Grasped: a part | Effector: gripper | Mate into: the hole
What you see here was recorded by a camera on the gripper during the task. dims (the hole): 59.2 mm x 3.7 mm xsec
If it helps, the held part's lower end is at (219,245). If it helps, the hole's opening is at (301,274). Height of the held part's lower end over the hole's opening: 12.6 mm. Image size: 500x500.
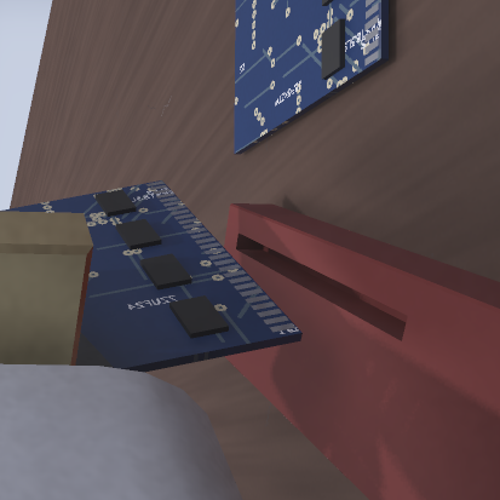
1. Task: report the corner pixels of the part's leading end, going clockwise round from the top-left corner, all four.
(164,181), (300,329), (298,337), (164,188)
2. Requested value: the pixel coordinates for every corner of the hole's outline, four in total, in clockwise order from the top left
(238,232), (407,315), (401,341), (235,249)
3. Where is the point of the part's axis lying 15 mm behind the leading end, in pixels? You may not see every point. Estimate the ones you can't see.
(141,261)
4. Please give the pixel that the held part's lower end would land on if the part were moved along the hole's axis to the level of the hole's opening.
(287,247)
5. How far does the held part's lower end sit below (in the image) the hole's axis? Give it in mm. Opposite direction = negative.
-4.9
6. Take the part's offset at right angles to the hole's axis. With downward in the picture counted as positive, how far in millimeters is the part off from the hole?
-4.9 mm
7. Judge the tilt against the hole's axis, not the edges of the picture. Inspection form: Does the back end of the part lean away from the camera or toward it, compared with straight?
The back end leans 2.2° toward the camera.
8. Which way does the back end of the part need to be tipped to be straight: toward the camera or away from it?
The back end needs to be tipped away from the camera.
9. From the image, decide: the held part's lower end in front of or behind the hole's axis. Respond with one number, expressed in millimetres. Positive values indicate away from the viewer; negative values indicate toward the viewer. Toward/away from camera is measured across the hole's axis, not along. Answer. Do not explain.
5.9
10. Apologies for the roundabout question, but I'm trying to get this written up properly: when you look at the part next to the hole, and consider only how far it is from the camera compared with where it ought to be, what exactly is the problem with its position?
It's too far from the camera
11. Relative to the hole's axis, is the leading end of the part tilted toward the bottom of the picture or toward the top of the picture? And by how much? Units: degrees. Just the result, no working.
12.0° up
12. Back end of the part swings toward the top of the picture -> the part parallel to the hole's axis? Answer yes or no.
yes
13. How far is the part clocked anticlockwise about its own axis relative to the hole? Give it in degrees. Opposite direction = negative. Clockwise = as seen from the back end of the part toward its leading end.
-17.4
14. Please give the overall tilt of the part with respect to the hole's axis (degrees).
12.2
